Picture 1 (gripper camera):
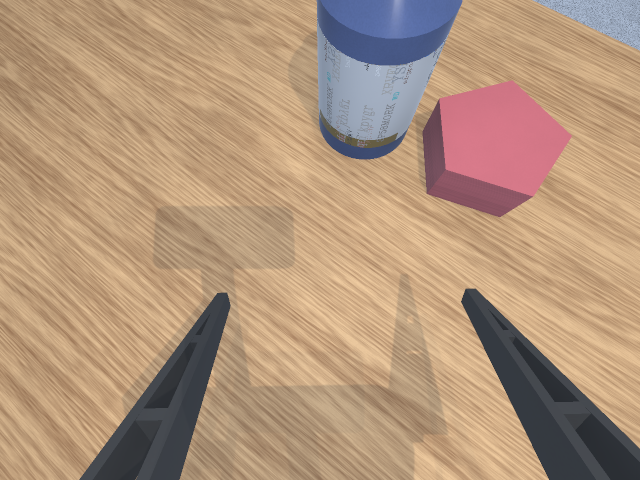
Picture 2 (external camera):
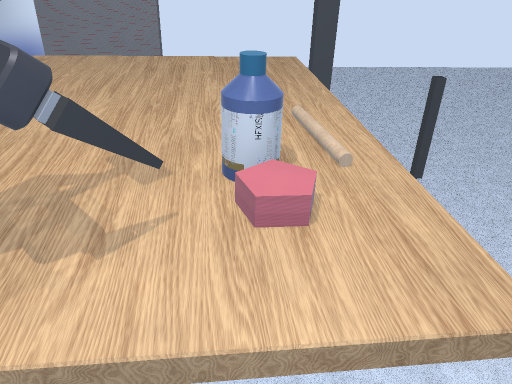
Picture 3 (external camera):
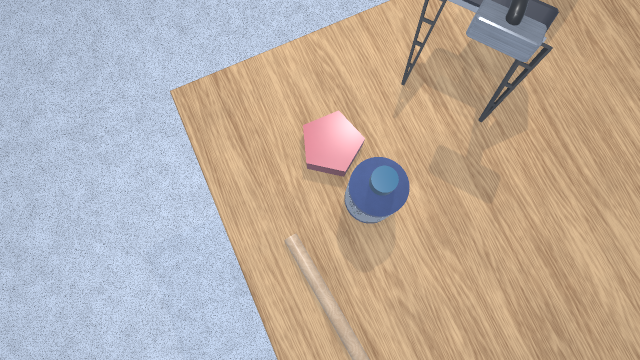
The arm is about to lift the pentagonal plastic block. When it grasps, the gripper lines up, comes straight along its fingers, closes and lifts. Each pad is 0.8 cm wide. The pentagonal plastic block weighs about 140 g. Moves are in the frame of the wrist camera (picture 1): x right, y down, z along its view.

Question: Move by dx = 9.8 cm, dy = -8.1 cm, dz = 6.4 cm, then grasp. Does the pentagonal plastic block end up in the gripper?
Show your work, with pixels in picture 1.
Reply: Open fingertips: (409, 155) and (566, 151)
Their height above the table: 2.3 cm
Way in: clear.
The fingers overlap it by 2.2 cm from their tips.
Width at the pads: 7.2 cm
Once gripped, the pads press on it about 20° from head-on.
Weight: about 140 g
Center of mass: (485, 149)
The pads can hold that.
Answer: Yes

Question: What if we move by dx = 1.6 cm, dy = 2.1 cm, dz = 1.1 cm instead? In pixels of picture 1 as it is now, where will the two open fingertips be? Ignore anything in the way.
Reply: (271, 339) and (486, 336)

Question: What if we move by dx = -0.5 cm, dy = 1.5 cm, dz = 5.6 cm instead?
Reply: (249, 305) and (411, 302)

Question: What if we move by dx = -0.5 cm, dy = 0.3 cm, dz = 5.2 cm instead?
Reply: (247, 286) and (413, 283)

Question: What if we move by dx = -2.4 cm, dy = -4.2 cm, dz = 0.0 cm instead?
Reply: (173, 203) and (407, 198)
